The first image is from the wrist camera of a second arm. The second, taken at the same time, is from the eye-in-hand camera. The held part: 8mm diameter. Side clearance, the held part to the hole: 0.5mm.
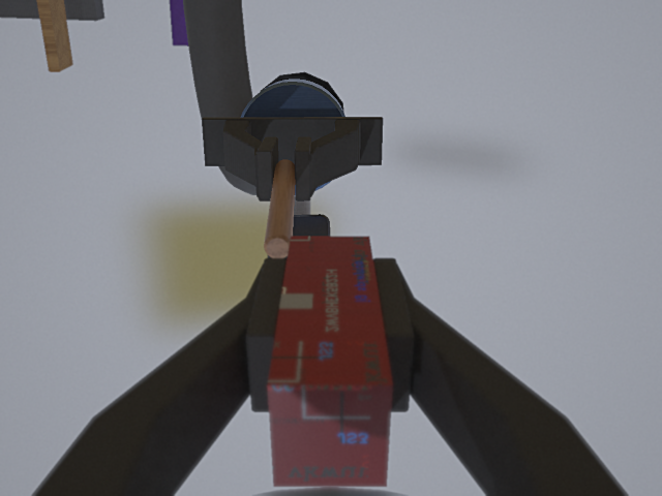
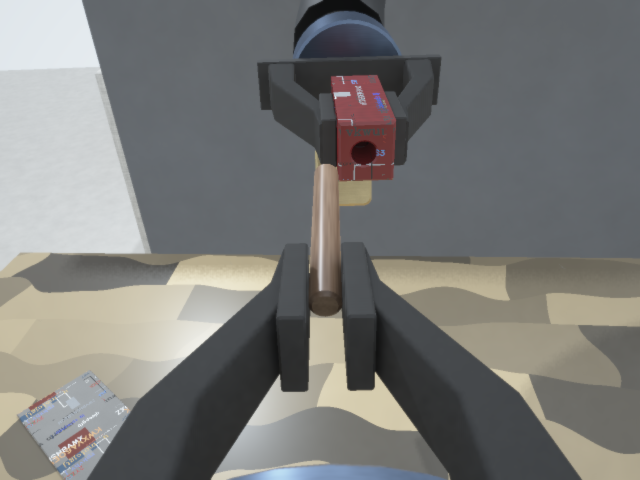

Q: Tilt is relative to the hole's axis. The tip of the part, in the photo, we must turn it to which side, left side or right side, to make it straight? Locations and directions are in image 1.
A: left
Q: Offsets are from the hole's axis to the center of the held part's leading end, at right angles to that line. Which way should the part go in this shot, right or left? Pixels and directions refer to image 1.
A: It should go right.
